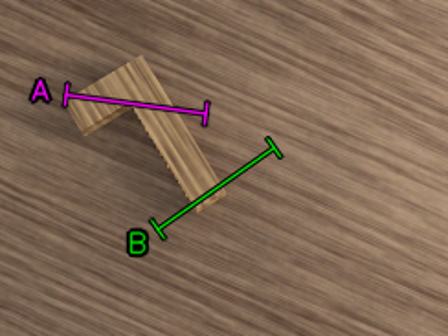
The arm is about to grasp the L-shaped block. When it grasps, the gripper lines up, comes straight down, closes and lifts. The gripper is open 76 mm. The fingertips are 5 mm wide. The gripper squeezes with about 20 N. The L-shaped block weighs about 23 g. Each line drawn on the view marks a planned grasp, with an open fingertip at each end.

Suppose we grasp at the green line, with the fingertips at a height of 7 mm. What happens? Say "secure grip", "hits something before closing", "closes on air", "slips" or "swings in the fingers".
secure grip
